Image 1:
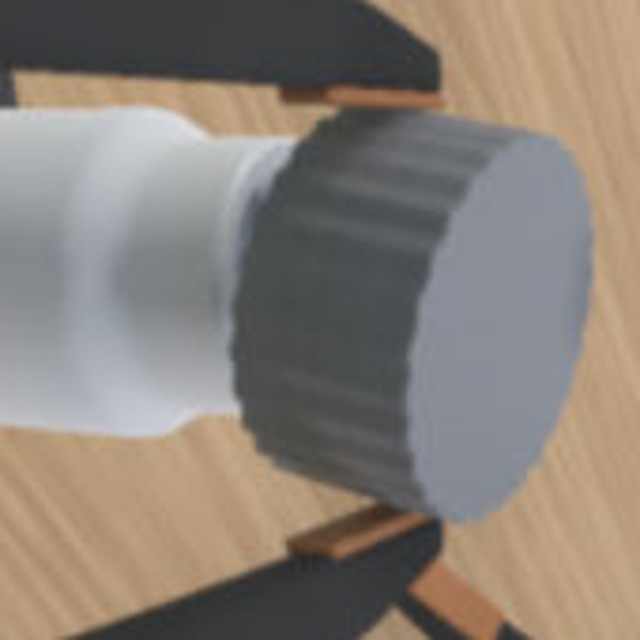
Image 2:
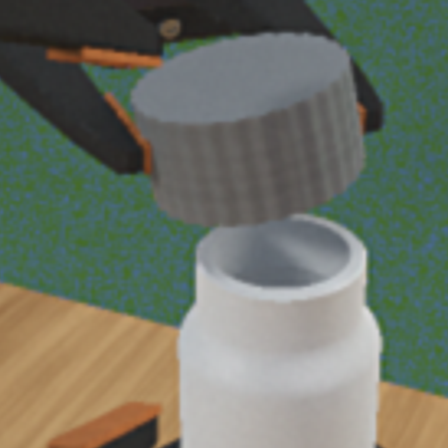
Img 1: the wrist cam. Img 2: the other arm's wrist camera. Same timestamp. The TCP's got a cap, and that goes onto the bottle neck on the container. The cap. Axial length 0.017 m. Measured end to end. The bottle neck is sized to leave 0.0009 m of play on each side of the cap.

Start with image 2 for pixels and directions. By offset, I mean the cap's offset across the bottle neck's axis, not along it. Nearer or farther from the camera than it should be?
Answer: farther
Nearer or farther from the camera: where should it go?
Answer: nearer
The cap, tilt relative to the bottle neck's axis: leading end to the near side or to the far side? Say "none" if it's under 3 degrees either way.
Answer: none
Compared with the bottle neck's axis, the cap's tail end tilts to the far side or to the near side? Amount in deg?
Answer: 0 degrees
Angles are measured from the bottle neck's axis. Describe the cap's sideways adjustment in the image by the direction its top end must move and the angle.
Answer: Right, 11°
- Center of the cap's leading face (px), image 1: (341, 290)
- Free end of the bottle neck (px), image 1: (290, 277)
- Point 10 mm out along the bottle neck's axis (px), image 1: (381, 280)
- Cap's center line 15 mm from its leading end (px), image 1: (486, 325)
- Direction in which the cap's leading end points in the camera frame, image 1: [-0.92, -0.17, 0.35]
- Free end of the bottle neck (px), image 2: (281, 251)
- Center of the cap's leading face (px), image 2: (259, 172)
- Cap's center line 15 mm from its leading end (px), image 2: (242, 87)
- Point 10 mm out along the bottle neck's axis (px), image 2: (282, 195)
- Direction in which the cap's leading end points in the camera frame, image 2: [0.16, 0.90, 0.42]
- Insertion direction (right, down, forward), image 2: [-0.02, 0.91, 0.41]
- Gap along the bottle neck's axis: 10 mm
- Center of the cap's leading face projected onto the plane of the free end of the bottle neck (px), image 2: (259, 227)
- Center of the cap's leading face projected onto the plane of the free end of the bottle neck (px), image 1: (245, 286)
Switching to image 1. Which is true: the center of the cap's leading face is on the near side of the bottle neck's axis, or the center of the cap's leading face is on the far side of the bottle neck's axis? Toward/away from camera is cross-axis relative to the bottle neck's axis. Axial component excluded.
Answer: Near side
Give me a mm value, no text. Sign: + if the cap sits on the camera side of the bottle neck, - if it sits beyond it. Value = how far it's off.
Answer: 9
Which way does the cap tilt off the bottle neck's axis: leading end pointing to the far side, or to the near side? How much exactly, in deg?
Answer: Far side, 3 degrees
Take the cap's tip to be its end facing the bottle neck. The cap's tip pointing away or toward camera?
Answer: away
